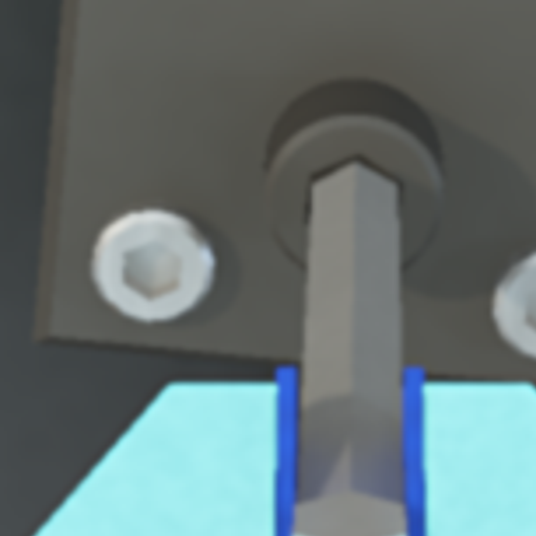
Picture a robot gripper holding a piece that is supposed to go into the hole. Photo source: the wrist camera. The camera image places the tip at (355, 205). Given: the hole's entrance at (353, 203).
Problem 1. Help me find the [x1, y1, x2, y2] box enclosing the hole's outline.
[305, 156, 402, 250]

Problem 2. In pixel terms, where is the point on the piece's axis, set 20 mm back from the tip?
(352, 395)

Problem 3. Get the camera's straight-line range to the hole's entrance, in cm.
14.4 cm

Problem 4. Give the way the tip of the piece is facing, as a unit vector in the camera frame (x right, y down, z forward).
[0.01, -0.27, 0.96]

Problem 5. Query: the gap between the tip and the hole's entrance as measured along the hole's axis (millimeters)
1.6 mm

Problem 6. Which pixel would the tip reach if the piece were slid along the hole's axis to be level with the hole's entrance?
(355, 192)

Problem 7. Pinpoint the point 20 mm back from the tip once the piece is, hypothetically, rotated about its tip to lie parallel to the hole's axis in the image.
(356, 393)

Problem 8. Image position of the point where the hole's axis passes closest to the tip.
(354, 216)

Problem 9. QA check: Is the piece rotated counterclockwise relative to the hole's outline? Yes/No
Yes

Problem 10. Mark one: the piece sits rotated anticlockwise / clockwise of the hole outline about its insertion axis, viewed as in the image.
anticlockwise

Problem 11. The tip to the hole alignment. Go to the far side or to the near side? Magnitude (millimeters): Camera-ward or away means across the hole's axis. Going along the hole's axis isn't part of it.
Far side, 0.5 mm

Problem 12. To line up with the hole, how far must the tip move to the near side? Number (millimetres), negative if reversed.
-0.5
